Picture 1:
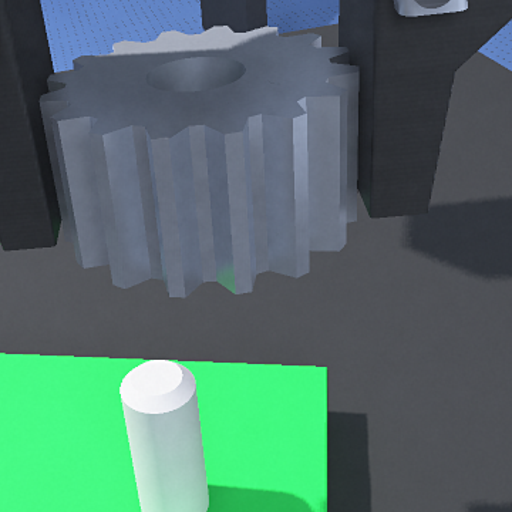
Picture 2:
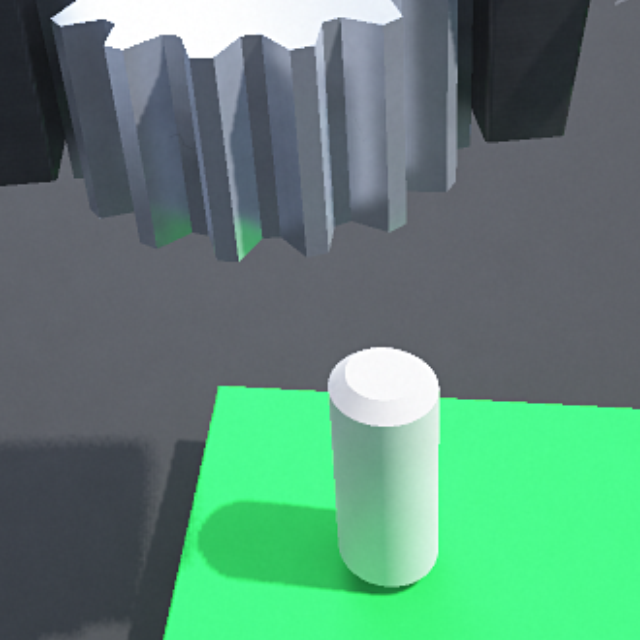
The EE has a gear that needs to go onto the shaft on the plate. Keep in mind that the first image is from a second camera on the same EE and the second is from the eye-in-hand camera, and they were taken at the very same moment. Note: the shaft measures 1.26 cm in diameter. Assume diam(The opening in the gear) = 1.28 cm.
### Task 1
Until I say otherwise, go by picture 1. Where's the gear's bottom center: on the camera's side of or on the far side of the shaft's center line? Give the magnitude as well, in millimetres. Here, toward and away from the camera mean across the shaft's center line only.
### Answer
Camera's side, 3.3 mm

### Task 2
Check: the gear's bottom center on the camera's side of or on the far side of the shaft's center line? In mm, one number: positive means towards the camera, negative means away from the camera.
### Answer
3.3

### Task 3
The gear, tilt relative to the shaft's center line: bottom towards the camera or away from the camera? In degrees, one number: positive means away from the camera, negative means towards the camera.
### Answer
-1

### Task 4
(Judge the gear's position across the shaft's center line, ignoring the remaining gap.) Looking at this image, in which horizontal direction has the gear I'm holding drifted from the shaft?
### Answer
To the right.

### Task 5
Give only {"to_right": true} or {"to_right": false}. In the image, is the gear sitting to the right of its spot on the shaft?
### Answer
{"to_right": true}
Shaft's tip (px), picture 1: (156,377)
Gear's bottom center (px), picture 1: (207,213)
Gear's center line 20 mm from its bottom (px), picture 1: (195,78)
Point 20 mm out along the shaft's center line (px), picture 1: (141,276)
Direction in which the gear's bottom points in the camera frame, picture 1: [0.12, 0.87, 0.48]
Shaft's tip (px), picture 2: (382,373)
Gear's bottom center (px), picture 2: (266,135)
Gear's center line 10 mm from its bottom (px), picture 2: (258,50)
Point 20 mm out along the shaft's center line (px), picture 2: (378,233)
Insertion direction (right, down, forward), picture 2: [0.13, 0.85, 0.52]
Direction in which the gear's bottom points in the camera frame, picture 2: [0.14, 0.84, 0.53]
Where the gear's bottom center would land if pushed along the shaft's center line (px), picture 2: (287,363)
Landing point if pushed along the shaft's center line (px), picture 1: (223,383)

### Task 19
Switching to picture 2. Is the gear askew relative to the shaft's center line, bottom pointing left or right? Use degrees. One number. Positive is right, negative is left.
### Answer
0

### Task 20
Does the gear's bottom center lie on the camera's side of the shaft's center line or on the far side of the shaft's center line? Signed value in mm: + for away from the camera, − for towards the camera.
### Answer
2.1

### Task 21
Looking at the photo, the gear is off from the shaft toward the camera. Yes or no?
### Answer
No

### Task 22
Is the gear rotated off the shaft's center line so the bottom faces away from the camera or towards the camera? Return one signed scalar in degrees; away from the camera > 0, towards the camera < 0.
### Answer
1

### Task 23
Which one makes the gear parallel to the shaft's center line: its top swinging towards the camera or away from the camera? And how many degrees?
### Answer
Away, 1°
